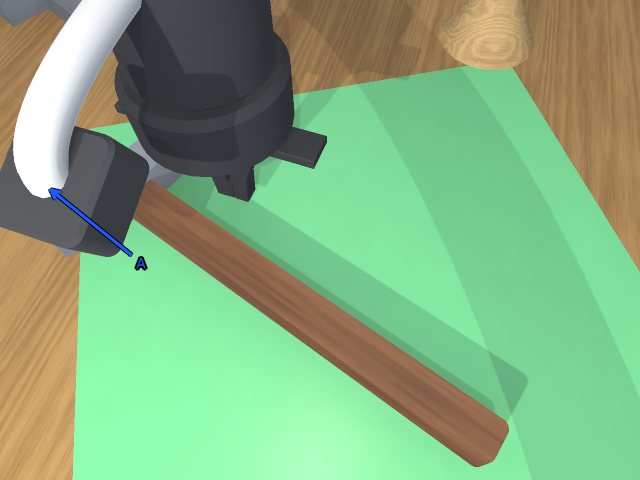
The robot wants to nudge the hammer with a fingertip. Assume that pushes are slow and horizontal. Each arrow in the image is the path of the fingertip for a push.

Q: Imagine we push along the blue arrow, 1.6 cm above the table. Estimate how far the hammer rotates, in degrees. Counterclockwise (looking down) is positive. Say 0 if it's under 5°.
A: -39
